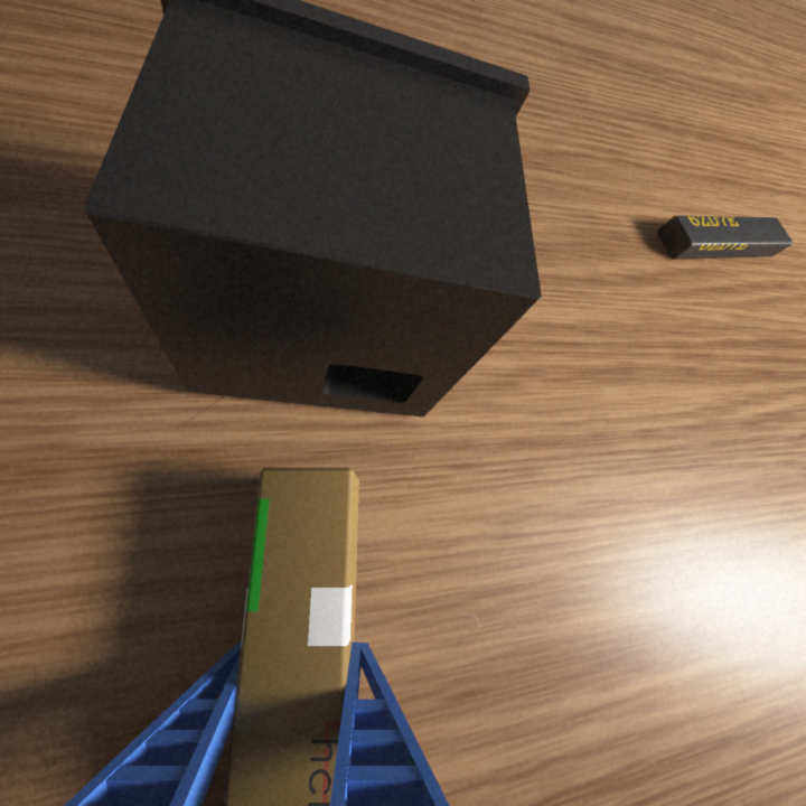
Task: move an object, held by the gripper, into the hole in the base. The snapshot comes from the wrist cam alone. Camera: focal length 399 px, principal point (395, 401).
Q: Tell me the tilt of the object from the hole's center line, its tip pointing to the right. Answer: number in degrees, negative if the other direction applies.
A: -1
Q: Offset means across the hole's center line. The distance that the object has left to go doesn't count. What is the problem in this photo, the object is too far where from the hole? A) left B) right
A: A
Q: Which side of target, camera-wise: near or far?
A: Far.
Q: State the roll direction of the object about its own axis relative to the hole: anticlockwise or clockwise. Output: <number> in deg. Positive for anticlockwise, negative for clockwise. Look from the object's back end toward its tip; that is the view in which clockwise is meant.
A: +15
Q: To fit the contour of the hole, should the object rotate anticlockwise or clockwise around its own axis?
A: Clockwise
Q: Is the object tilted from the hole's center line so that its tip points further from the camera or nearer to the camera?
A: Nearer
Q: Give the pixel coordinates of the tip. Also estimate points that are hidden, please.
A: (313, 472)
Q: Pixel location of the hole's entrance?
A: (371, 385)
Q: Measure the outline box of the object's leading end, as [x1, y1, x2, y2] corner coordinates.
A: [264, 467, 356, 477]
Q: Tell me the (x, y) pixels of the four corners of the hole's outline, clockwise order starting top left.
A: (329, 362), (426, 375), (404, 403), (321, 394)
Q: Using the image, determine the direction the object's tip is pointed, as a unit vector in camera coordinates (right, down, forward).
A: [0.00, -0.95, 0.33]
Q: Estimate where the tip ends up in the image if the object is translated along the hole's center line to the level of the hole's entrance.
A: (321, 389)
